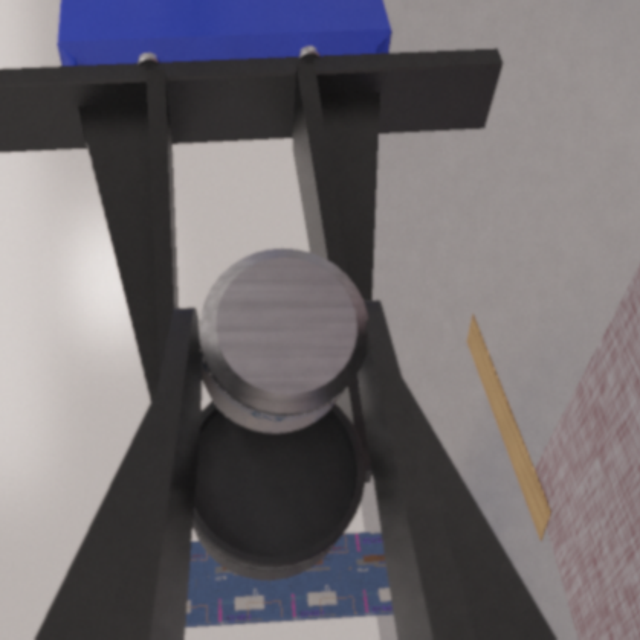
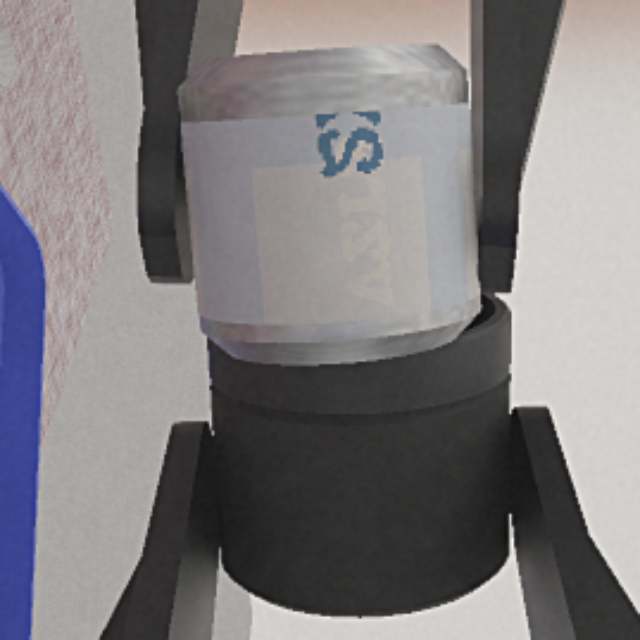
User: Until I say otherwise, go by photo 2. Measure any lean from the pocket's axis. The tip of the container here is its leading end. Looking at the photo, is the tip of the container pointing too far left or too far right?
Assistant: It's pointing too far right.
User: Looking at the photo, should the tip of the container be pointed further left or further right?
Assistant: It should be pointed further left.
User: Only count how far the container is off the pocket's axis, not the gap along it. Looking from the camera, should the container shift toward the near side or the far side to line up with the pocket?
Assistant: Far side
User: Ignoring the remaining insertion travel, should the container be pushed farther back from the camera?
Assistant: Yes.
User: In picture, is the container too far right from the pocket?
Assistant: No
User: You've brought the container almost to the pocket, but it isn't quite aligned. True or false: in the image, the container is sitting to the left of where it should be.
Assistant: True
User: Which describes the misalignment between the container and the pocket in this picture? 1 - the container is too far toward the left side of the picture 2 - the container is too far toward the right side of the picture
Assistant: 1
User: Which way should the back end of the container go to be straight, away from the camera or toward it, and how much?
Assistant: Toward the camera, 6 degrees.
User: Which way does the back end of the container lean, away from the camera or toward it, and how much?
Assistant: Away from the camera, 6 degrees.
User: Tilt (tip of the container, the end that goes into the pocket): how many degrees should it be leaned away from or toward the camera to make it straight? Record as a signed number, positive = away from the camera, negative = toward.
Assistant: 6°
